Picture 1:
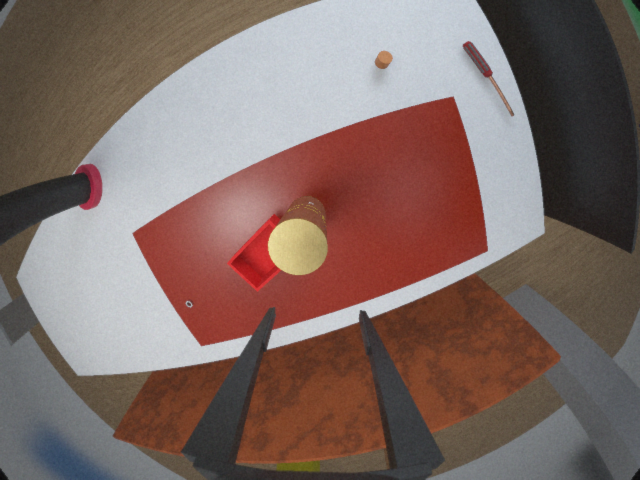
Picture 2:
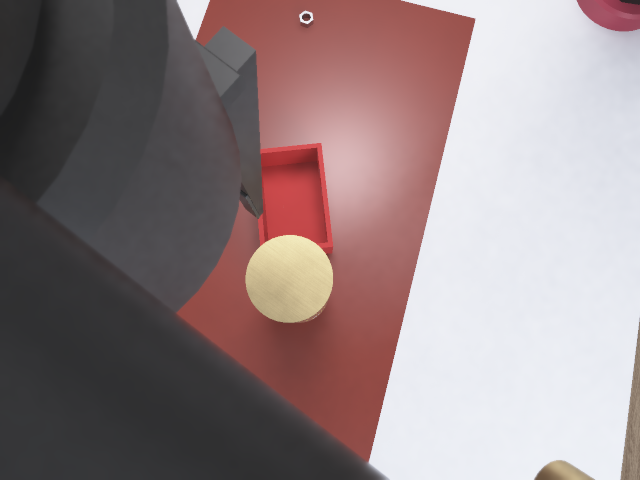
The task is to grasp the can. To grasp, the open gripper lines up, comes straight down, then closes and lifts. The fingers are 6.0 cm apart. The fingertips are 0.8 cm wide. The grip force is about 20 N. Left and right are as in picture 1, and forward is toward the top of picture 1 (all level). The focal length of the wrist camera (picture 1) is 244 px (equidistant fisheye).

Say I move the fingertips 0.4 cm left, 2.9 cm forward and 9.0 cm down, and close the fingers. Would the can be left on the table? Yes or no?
Yes
